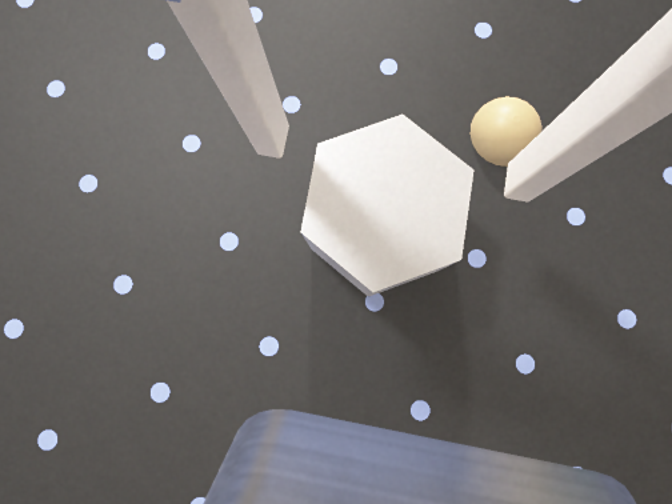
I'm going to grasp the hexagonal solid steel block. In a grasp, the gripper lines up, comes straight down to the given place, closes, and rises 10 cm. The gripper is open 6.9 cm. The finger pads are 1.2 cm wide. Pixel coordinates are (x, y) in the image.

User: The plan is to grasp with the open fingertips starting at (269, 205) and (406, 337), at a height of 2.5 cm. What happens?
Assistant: It slips out of the fingers as they lift.
